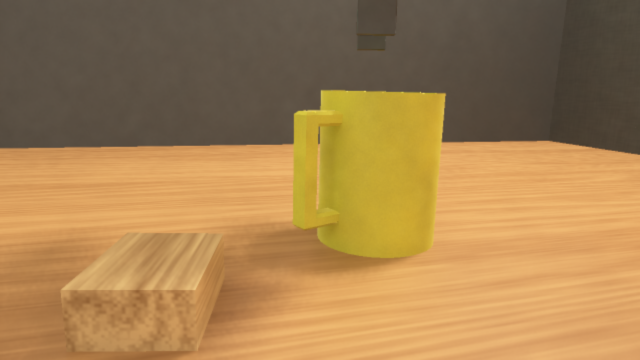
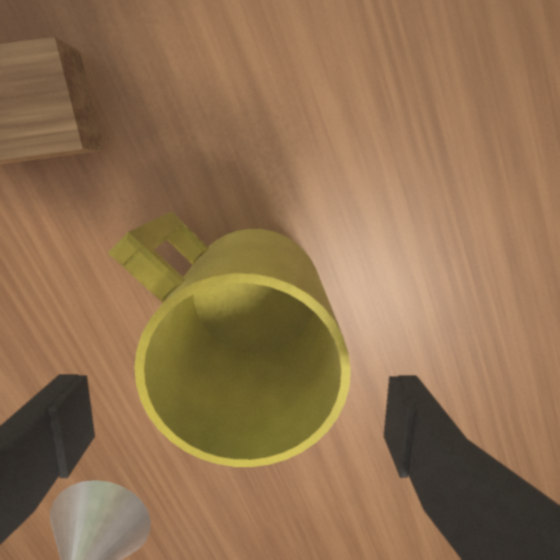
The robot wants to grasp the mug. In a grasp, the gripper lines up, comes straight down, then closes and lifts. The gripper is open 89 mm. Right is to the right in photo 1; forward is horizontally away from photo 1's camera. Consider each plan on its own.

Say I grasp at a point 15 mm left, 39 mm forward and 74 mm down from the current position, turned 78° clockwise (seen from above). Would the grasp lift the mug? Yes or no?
No

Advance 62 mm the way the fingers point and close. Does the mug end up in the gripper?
Yes

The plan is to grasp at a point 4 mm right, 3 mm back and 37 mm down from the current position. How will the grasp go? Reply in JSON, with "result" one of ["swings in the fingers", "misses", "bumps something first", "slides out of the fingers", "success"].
{"result": "success"}

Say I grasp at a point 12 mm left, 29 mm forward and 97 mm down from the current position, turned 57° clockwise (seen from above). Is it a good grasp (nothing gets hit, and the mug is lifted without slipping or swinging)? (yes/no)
no

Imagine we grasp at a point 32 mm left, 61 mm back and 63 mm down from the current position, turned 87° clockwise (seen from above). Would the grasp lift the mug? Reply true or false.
false

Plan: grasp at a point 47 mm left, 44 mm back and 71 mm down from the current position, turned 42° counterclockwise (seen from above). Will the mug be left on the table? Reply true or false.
false

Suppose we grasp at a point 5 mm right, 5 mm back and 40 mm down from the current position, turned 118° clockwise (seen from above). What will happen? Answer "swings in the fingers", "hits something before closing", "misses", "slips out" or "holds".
holds

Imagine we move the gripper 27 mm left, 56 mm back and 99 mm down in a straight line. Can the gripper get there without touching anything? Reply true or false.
false

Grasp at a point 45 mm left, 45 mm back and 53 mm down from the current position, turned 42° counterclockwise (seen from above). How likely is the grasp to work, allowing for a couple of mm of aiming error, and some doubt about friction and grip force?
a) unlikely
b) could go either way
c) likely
c

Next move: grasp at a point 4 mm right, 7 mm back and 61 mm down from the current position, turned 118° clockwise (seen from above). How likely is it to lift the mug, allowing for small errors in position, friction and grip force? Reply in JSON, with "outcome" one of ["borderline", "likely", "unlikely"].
{"outcome": "likely"}
